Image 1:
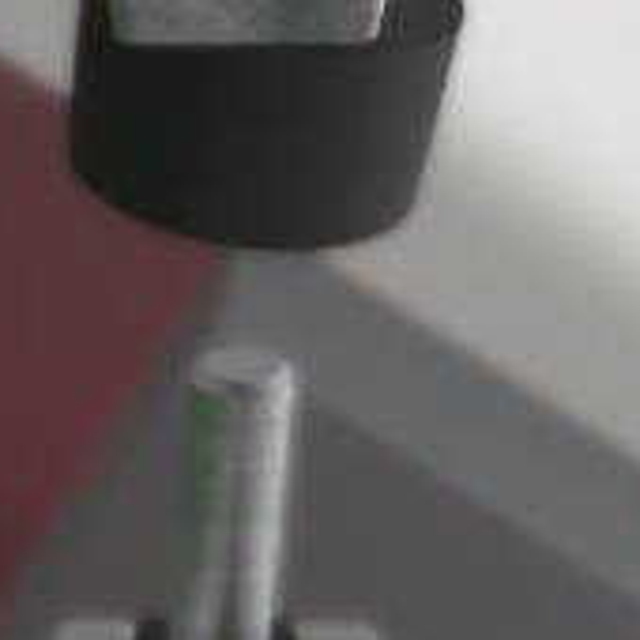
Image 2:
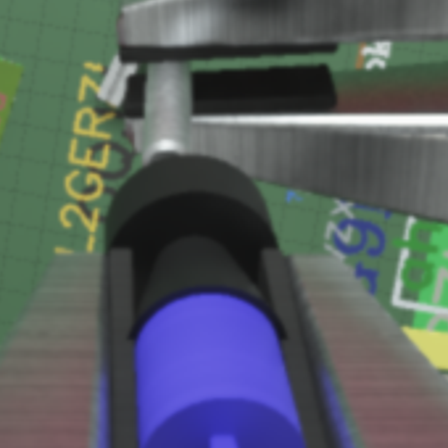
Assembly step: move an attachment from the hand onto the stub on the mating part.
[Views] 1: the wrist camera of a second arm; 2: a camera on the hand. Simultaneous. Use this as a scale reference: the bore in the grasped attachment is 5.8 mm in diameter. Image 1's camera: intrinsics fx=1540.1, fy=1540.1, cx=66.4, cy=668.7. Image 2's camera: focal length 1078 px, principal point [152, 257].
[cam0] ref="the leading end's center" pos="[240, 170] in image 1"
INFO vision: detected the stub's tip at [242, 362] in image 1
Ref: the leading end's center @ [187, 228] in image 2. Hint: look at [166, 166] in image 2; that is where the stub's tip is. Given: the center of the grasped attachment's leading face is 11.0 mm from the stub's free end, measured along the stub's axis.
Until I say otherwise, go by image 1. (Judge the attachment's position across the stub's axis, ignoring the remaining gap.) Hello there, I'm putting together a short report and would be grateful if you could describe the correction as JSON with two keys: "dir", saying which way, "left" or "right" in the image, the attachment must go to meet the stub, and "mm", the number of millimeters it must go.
{"dir": "right", "mm": 0.8}
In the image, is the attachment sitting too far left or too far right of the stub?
Left
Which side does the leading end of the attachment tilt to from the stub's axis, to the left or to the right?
left
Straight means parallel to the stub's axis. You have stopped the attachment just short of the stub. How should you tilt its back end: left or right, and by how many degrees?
Left, 6°
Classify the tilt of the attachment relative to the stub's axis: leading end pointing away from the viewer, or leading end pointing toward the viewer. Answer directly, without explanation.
away
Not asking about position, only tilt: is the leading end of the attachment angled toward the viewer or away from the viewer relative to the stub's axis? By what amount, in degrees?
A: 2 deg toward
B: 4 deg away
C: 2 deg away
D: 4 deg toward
B
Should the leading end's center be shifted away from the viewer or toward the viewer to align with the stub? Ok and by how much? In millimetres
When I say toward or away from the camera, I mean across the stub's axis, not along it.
away, 2.2 mm
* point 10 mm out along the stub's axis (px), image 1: [257, 174]
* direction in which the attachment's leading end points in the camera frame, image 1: [-0.10, 0.74, 0.67]
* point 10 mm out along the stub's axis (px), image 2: [165, 215]
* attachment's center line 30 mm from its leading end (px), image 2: [214, 409]
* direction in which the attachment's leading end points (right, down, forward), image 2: [-0.04, -0.48, 0.87]
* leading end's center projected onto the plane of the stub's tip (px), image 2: [186, 173]
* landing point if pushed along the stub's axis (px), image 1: [225, 381]
